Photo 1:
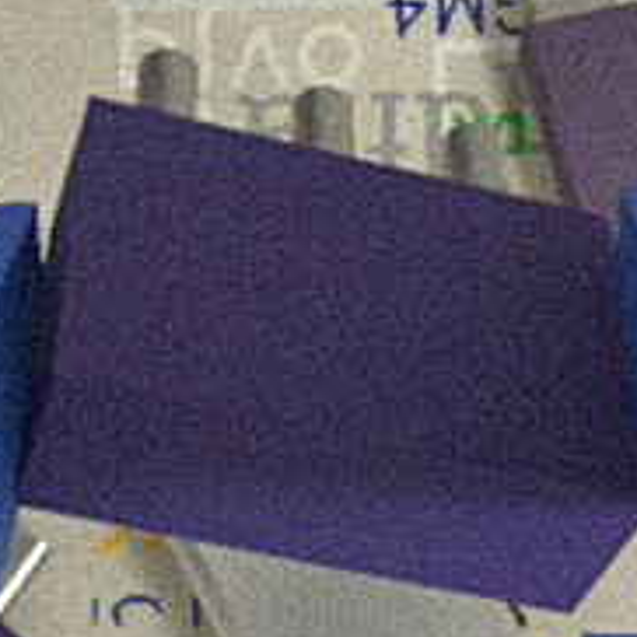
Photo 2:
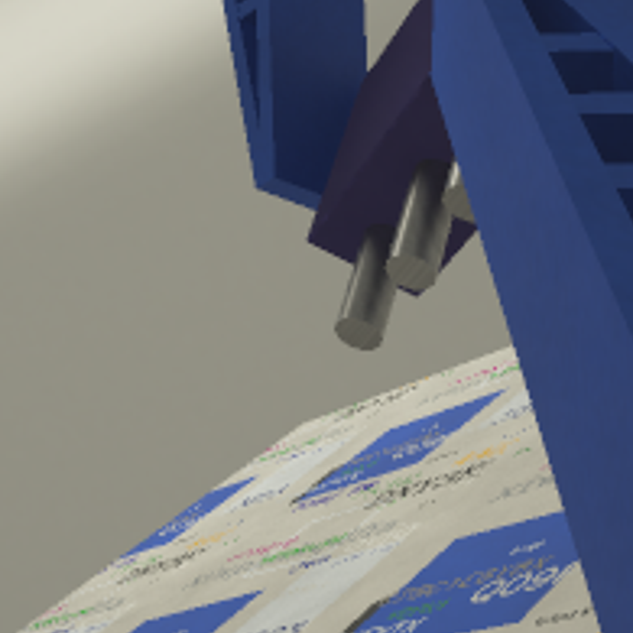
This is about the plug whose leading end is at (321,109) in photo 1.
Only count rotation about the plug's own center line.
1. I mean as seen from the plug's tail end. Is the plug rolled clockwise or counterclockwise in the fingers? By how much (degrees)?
Clockwise, 19.4 deg
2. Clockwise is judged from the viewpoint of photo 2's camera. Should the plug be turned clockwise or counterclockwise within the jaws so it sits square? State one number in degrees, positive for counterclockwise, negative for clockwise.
-19.4
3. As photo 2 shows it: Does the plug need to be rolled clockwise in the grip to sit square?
Yes
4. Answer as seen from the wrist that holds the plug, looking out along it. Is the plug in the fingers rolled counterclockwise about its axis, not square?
No
